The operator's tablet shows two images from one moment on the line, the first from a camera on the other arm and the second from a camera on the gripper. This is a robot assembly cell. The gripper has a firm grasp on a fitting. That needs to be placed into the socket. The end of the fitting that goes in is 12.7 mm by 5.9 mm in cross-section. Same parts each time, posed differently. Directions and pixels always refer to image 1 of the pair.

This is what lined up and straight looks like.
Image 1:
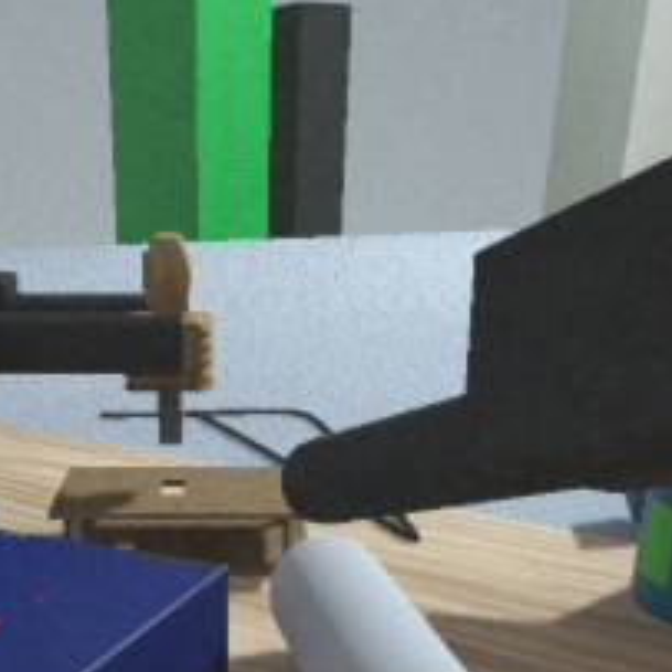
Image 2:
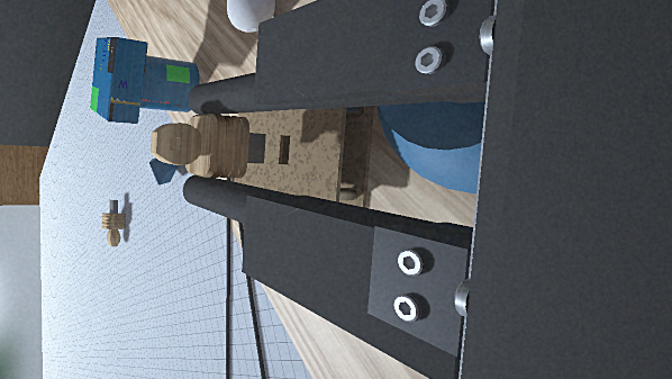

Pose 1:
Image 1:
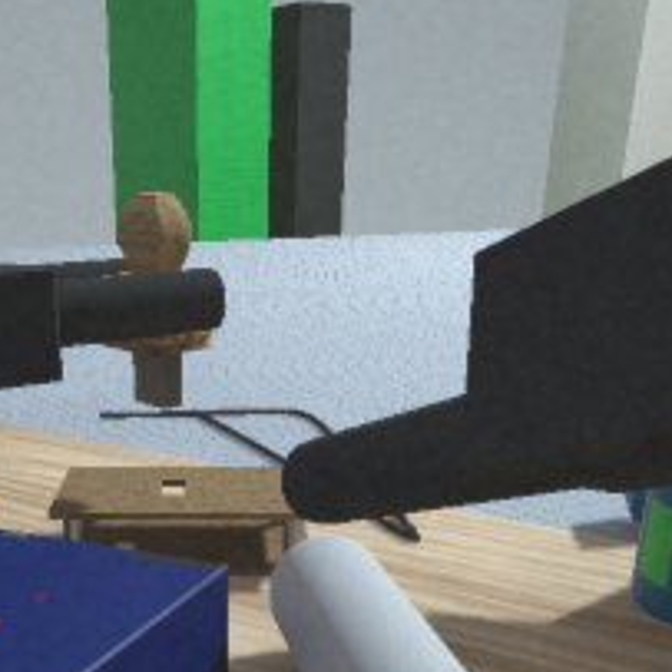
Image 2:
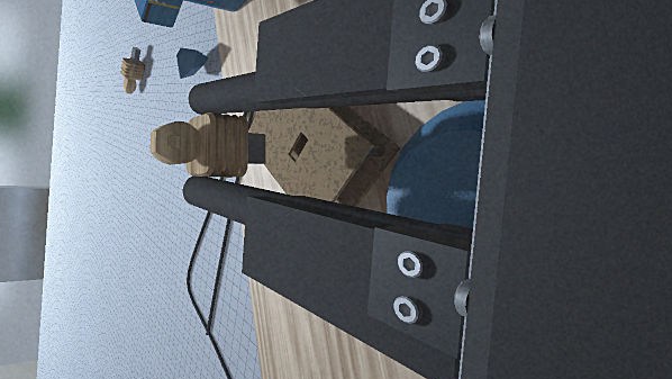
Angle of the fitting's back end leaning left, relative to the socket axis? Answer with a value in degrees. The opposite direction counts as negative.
0

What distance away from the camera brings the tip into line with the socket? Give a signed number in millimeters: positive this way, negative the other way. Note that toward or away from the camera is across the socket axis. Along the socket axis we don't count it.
-1

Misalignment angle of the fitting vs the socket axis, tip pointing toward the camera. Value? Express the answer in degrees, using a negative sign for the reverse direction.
0

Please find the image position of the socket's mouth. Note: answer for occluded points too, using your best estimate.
[172, 487]

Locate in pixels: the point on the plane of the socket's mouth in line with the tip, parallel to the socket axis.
[160, 486]

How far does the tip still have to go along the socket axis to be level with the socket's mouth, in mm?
22 mm

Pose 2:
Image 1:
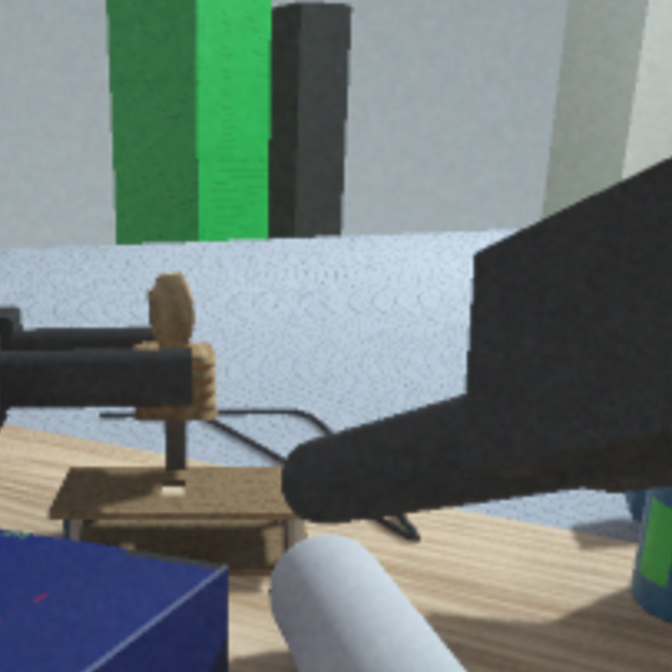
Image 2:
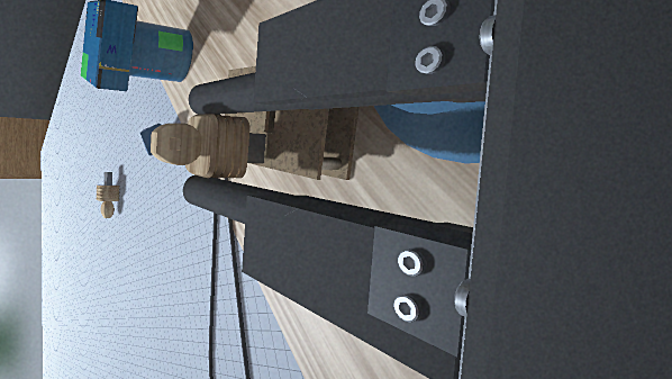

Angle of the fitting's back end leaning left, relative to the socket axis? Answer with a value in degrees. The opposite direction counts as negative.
1

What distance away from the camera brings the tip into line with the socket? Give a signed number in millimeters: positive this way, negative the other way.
-14

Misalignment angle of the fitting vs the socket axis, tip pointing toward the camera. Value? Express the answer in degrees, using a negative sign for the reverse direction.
0

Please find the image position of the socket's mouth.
[172, 487]

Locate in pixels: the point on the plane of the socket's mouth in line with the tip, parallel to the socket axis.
[176, 473]

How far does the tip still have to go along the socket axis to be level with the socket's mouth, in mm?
3 mm
